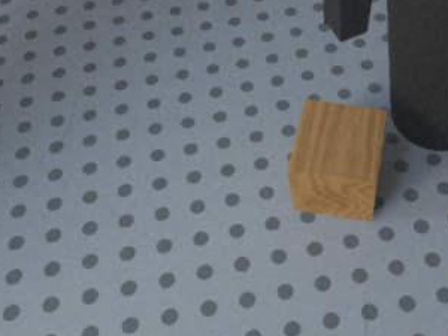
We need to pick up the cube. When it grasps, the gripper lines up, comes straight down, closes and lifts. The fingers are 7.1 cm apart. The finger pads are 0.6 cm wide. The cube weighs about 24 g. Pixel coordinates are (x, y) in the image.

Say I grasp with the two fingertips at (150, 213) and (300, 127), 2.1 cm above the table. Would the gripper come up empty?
Yes.
